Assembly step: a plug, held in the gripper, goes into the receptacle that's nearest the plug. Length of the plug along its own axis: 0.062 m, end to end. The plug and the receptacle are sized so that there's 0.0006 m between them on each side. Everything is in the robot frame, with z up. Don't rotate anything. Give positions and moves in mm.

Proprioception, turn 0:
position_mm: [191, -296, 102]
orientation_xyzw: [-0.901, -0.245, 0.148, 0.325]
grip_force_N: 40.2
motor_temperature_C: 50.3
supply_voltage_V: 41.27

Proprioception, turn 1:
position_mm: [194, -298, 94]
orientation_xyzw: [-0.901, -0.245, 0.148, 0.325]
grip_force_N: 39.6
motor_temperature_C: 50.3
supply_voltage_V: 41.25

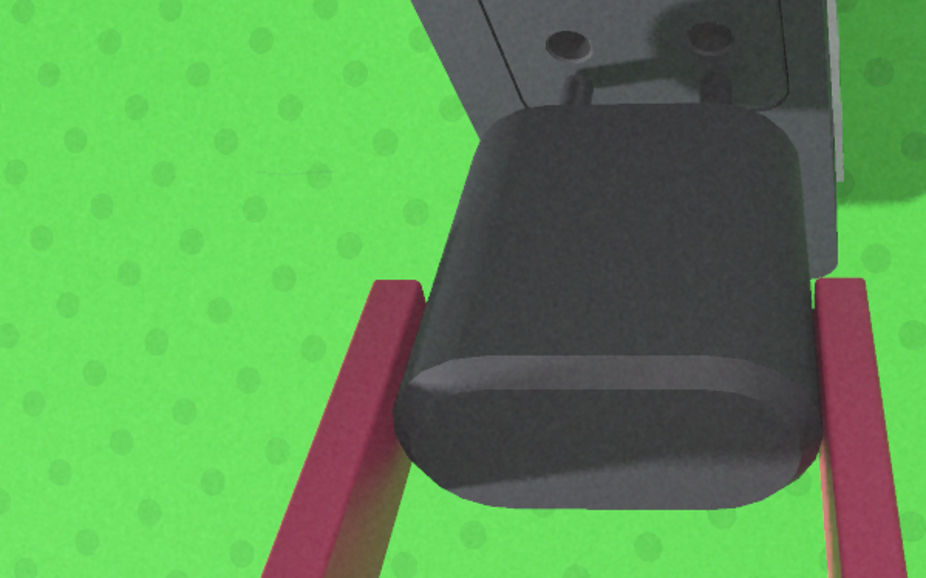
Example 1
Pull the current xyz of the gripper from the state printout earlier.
[194, -298, 94]
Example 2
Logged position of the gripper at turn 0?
[191, -296, 102]
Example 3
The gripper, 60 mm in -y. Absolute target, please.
[194, -358, 94]
